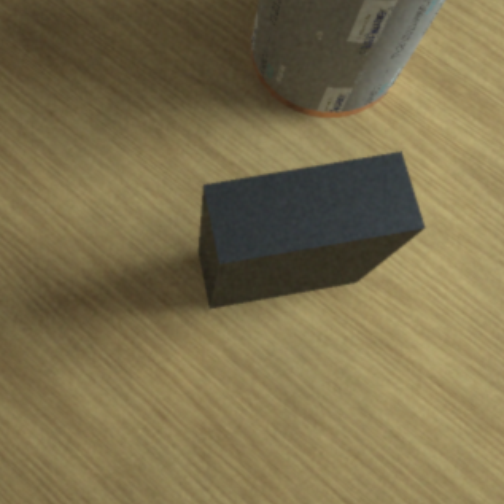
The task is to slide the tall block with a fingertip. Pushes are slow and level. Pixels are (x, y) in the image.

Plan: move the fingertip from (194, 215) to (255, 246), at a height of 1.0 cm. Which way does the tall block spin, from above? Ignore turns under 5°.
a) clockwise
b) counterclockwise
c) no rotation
b
